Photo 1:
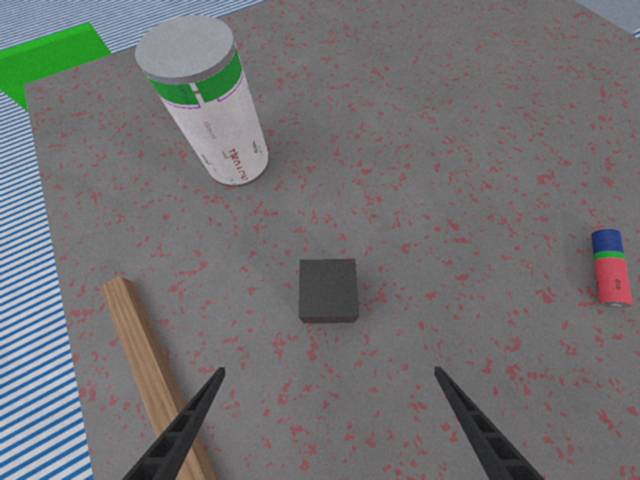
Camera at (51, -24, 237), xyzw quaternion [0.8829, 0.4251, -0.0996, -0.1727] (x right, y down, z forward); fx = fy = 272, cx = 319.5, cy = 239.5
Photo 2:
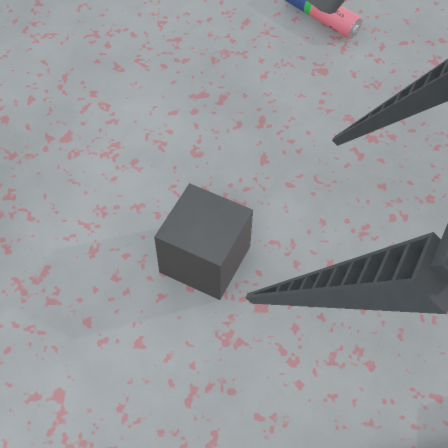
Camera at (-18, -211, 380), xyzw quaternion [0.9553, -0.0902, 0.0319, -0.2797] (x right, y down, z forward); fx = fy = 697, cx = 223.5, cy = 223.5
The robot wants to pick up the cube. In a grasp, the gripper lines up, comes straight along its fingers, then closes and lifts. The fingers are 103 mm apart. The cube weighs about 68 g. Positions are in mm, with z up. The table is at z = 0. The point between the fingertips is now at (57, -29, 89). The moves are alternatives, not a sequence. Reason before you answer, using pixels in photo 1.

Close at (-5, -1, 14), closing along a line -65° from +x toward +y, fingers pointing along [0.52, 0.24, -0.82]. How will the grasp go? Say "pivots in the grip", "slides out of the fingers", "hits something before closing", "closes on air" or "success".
Open fingertips: (277, 338) and (334, 230)
Their height above the table: 14 mm
Way in: clear.
The fingers overlap it by 17 mm from their tips.
They meet a corner or a slope.
That's too steep for friction to hold.
Answer: slides out of the fingers

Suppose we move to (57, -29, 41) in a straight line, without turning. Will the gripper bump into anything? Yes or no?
Path of the gripper's tip: (328, 370) to (328, 366)
Height above the table: 89 mm to 41 mm
Nothing is in the way.
Answer: No
